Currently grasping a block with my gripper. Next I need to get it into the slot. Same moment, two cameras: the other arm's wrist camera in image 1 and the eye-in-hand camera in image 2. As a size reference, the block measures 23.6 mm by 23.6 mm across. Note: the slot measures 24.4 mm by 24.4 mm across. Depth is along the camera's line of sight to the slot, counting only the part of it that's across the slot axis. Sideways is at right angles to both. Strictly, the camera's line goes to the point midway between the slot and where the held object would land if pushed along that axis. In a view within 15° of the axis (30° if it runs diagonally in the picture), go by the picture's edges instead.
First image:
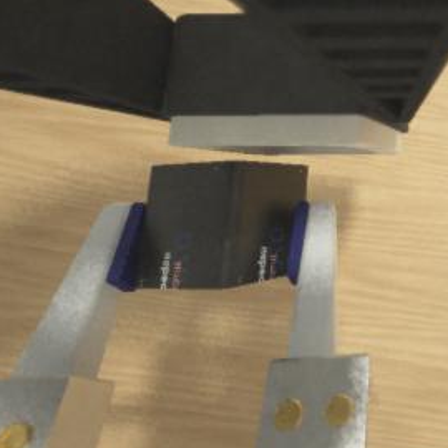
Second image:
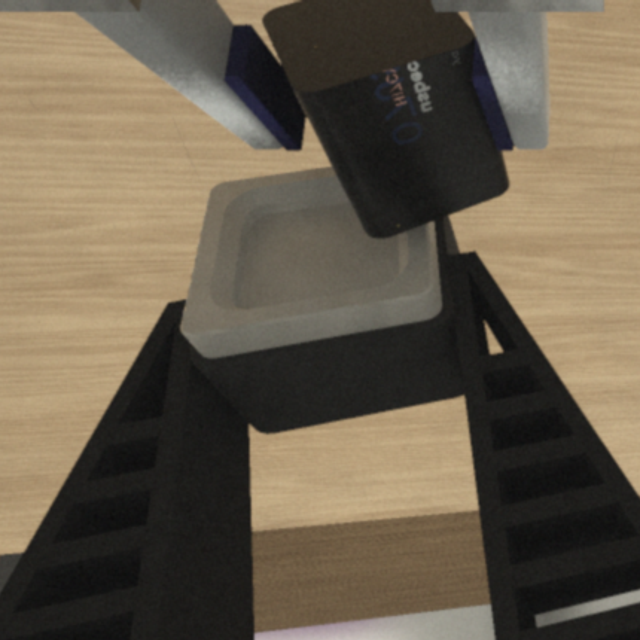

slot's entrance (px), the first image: (301, 150)
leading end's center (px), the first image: (235, 165)
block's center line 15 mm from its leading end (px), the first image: (228, 236)
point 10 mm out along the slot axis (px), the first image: (296, 200)
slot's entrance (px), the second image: (313, 233)
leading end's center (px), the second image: (420, 174)
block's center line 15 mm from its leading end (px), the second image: (388, 86)
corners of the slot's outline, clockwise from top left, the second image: (239, 197), (391, 174), (395, 274), (221, 304)
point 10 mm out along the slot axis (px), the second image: (284, 179)
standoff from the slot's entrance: 2.7 mm
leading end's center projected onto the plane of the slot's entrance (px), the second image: (425, 188)
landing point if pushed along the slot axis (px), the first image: (236, 153)
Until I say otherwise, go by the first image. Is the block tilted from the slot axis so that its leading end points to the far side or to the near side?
far side
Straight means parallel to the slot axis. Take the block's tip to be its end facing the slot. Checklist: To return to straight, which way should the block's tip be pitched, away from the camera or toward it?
The tip should be pitched 2.0° toward the camera.
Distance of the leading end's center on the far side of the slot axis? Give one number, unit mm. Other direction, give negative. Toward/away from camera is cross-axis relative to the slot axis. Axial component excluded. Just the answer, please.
14.2
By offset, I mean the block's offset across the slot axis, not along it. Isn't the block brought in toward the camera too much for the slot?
No
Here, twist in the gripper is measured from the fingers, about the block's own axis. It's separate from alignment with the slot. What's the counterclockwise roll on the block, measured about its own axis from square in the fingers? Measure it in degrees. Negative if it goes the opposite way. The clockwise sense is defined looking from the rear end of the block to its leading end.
29.2
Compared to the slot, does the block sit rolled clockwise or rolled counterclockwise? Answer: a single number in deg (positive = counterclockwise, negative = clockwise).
15.4
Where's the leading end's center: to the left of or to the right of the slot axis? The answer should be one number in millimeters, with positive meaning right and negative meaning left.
-12.6
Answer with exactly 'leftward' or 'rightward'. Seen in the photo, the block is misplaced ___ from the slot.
leftward
